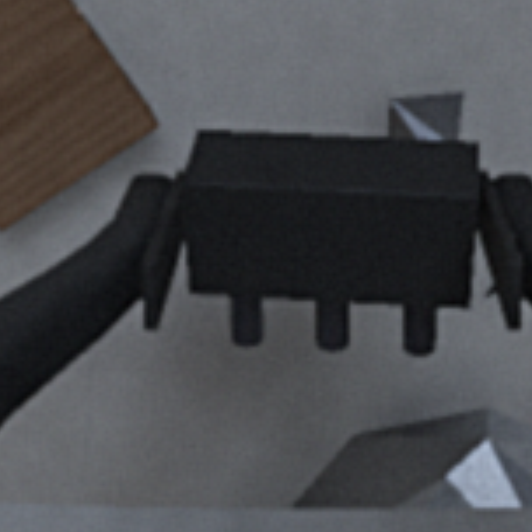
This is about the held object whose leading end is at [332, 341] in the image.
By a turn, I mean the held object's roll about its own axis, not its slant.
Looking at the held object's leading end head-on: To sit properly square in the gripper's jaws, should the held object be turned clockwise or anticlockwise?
Clockwise

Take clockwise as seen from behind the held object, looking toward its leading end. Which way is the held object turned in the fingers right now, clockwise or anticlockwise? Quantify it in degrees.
5° clockwise

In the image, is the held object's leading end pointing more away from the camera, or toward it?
Away
